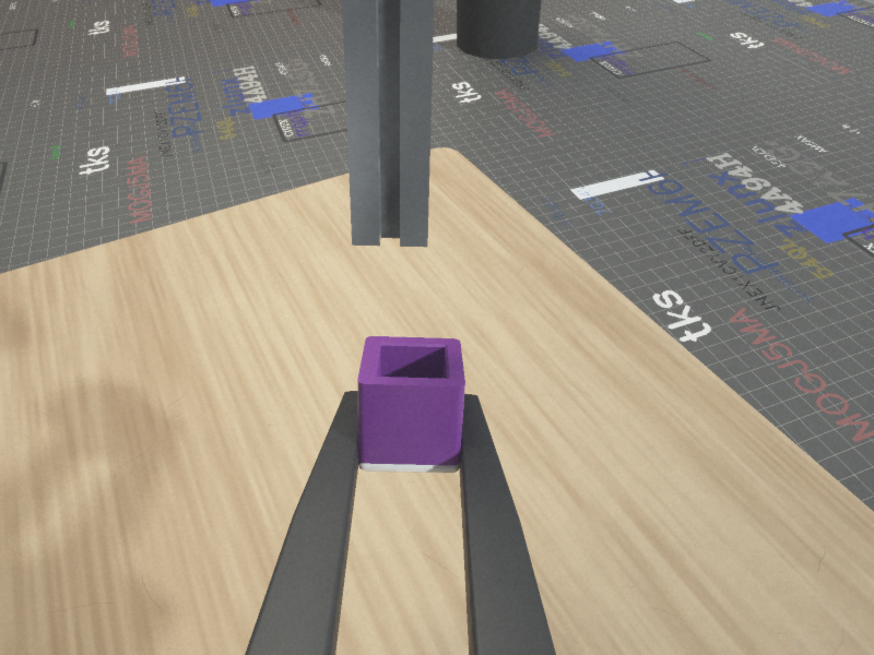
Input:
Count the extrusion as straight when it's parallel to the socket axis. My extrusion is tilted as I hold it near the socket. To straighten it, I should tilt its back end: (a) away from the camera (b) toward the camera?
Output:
a
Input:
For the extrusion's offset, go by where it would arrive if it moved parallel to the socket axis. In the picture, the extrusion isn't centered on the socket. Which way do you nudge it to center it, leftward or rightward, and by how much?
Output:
Rightward, 5 mm
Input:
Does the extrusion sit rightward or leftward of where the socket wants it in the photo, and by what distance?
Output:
Leftward, 5 mm
